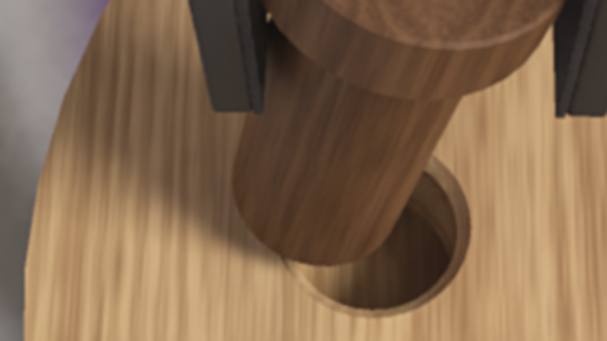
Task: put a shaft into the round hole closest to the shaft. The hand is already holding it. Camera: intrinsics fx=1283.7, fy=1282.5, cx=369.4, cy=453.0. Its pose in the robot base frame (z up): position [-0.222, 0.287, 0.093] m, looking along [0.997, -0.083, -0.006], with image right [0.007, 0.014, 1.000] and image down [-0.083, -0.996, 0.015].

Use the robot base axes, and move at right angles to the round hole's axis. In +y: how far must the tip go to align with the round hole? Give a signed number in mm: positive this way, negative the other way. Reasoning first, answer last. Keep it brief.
Move right ≈ 8.5 mm, along [0.02, 0.06, 1.00]
Move away from the camera ≈ -4.7 mm, along [0.31, 0.95, -0.07]
y: 8.5 × 0.06 + -4.7 × 0.95 = -4.0 mm
So: -4.0
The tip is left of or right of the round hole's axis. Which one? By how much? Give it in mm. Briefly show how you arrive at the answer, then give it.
Tip at [315, 192], round hole at [373, 225]
Gap along the axis ≈ 2.7 mm
Pushed straight in, it lands at [316, 199]
Its miss has a component of 55.3 px left
Scale that way ≈ 6.51 px/mm
Offset = 55.3 / 6.51 = 8.5 mm
So: 8.5 mm left
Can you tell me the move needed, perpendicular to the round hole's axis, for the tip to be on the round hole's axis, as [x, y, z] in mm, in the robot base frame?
[-1.3, -3.9, 8.8]
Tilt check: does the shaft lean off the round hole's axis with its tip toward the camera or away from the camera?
Toward
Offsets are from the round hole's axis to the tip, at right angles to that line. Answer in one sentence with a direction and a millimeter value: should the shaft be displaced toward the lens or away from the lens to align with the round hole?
It should be displaced 4.7 mm toward the lens.
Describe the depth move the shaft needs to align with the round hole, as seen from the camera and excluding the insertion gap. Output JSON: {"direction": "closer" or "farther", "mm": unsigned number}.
{"direction": "closer", "mm": 4.7}
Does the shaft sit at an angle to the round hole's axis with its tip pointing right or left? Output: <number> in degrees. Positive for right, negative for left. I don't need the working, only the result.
-13
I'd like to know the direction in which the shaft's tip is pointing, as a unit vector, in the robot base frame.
[0.91, -0.35, -0.22]
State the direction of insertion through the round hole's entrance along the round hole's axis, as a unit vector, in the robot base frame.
[0.95, -0.31, 0.00]
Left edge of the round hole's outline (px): [288, 229]
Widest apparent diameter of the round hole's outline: 170 px
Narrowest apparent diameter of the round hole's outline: 157 px
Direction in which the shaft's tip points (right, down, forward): [-0.22, 0.27, 0.94]
